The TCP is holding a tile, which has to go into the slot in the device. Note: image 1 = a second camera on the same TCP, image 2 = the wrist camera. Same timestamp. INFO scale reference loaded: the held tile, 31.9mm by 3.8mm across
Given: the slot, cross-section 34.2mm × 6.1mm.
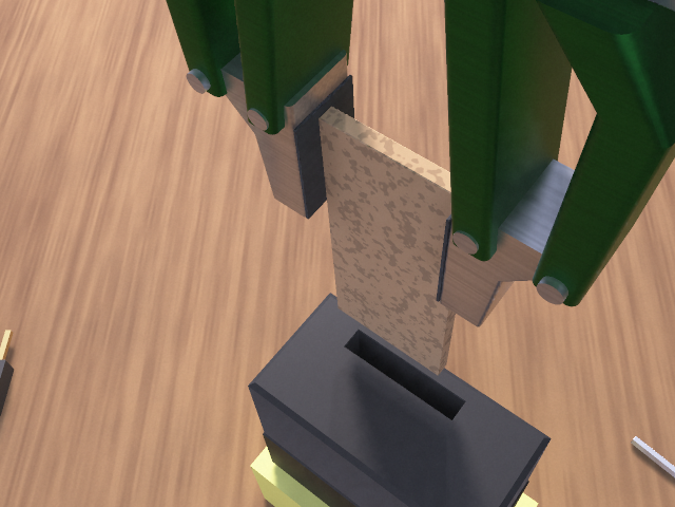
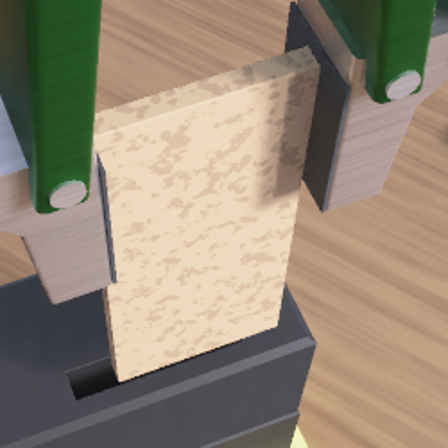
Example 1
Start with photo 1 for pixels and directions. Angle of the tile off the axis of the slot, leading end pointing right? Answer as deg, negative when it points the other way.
0
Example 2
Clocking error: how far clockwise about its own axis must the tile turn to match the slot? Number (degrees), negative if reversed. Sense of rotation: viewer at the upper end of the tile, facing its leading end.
0
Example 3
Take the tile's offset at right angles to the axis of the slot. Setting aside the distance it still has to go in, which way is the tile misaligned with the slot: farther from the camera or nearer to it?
Farther
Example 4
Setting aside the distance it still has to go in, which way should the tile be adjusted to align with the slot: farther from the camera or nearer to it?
Nearer
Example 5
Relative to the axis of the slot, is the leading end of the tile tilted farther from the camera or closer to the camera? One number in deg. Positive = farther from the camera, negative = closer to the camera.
1
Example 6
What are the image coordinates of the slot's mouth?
[403, 373]
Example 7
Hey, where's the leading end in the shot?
[390, 336]
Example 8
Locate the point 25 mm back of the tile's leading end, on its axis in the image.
[392, 289]
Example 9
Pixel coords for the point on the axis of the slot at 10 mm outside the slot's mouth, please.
[404, 357]
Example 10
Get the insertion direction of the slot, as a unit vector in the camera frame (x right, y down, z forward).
[0.04, 0.54, 0.84]
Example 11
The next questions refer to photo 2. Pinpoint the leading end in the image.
[195, 345]
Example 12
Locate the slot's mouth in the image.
[153, 356]
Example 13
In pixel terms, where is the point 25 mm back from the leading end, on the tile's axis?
[196, 281]
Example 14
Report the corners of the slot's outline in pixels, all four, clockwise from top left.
[65, 372], [228, 315], [240, 341], [75, 400]
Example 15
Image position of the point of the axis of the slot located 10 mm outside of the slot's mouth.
[152, 334]
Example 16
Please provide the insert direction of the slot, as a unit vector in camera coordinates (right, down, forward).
[0.03, 0.51, 0.86]
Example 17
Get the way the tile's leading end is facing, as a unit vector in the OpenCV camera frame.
[0.05, 0.53, 0.85]
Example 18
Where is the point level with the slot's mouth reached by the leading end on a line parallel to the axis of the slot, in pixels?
[194, 361]
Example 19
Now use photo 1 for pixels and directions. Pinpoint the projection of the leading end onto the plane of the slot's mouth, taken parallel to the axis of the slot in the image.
[390, 348]
